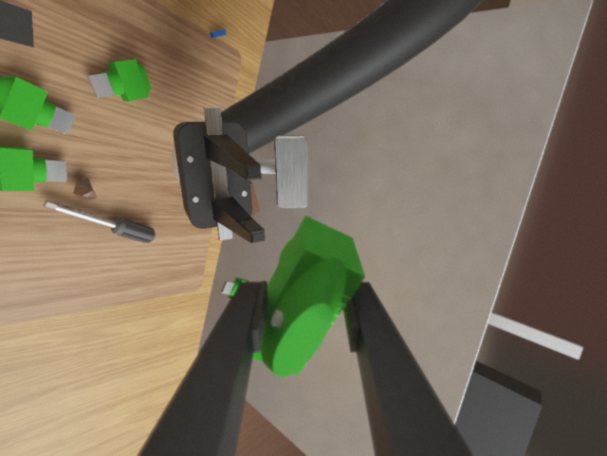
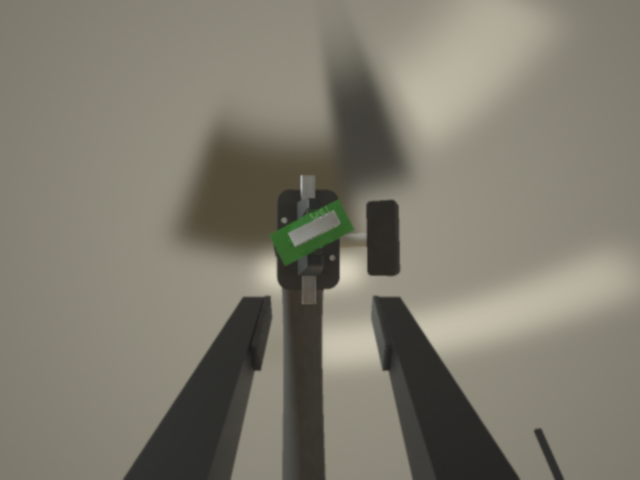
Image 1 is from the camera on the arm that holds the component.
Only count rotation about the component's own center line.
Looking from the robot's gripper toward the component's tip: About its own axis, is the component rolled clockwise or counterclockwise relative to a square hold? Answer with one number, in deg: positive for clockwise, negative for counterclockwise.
+27
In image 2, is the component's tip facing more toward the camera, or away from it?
toward
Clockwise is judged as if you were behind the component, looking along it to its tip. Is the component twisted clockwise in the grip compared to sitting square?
yes
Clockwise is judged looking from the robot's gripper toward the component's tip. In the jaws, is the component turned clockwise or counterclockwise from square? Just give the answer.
clockwise
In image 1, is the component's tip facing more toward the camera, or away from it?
away
